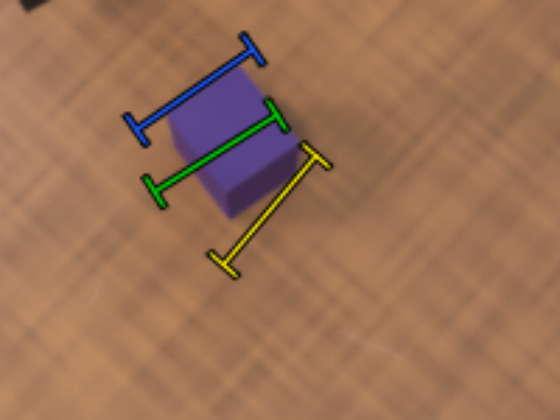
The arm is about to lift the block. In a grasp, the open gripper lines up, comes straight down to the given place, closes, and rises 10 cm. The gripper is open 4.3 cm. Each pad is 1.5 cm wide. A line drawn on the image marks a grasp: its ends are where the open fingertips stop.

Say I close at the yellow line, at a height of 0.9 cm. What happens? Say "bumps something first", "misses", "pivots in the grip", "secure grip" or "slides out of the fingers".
slides out of the fingers
